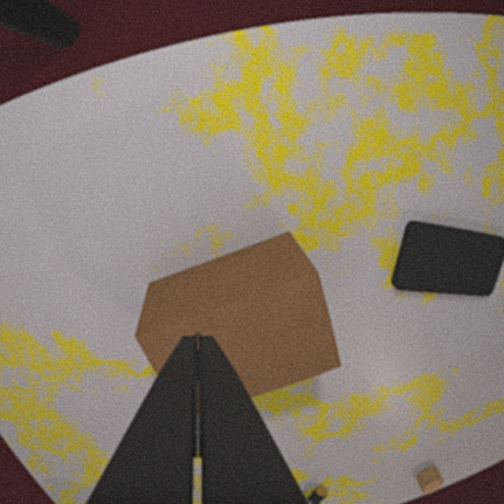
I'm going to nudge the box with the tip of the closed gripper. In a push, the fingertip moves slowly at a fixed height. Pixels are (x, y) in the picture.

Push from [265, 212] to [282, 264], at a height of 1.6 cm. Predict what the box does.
It slides, and turns clockwise by about 20° (seen from above).
